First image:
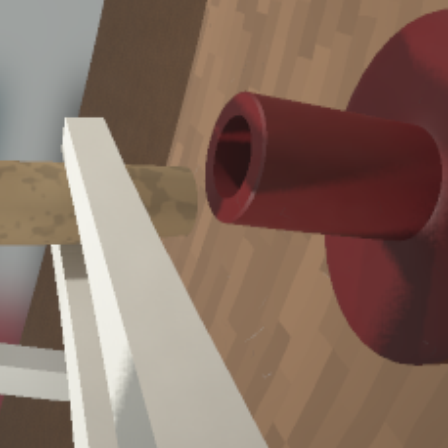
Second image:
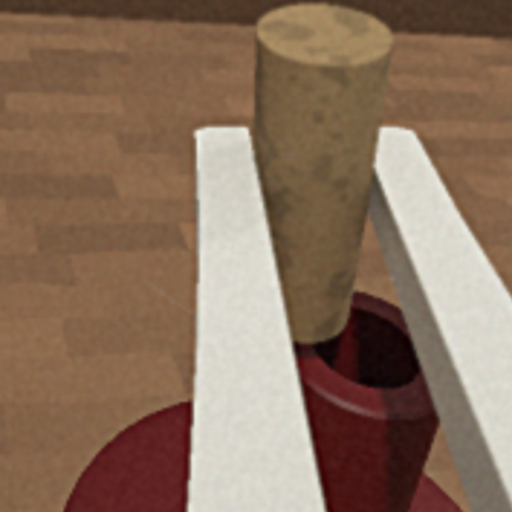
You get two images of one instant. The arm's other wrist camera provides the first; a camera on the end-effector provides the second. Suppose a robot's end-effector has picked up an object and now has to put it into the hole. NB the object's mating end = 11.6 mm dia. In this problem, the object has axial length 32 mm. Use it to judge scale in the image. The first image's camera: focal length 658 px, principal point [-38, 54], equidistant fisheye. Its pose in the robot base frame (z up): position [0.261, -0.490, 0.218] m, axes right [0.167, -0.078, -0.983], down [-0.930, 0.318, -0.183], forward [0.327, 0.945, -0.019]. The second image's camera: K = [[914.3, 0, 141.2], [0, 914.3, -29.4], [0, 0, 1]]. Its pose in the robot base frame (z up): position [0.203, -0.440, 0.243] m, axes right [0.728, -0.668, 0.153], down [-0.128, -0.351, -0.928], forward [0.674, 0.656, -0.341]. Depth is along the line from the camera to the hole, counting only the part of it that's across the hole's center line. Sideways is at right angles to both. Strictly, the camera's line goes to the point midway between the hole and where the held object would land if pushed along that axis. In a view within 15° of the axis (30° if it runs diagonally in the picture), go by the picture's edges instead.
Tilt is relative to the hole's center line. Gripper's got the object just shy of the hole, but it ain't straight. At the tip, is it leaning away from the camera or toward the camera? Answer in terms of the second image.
Away
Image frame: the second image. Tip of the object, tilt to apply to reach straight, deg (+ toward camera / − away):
6°
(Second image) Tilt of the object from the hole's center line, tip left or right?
right
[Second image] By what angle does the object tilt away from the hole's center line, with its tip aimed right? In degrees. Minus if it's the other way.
+7
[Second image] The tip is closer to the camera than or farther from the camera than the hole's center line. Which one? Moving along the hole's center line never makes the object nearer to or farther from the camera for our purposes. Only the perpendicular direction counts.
closer
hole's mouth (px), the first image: [231, 156]
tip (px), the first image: [185, 201]
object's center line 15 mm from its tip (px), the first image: [85, 203]
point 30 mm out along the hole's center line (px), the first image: [28, 122]
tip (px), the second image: [299, 306]
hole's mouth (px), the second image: [364, 345]
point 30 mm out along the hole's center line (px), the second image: [437, 101]
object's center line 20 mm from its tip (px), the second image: [314, 145]
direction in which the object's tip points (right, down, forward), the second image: [0.00, 0.92, 0.40]
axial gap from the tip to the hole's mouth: 5 mm
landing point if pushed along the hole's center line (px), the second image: [290, 340]
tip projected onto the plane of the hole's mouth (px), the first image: [213, 204]
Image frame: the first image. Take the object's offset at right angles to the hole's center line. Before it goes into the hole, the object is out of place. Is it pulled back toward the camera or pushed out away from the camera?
Pushed out
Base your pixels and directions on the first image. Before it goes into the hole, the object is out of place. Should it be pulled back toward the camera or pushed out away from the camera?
Pulled back
